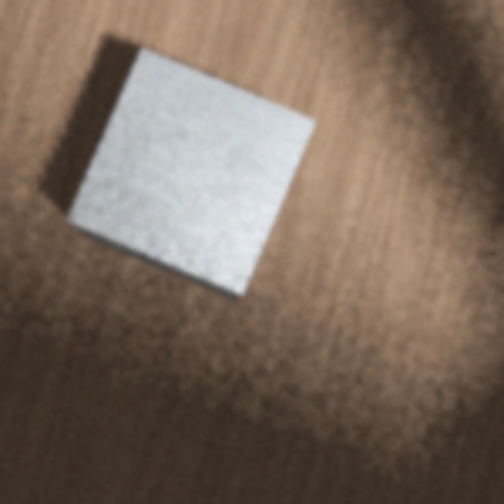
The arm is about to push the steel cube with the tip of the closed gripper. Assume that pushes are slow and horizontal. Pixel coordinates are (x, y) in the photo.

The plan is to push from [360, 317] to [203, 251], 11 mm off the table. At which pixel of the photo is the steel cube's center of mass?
[192, 183]

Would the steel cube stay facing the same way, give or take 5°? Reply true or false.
false
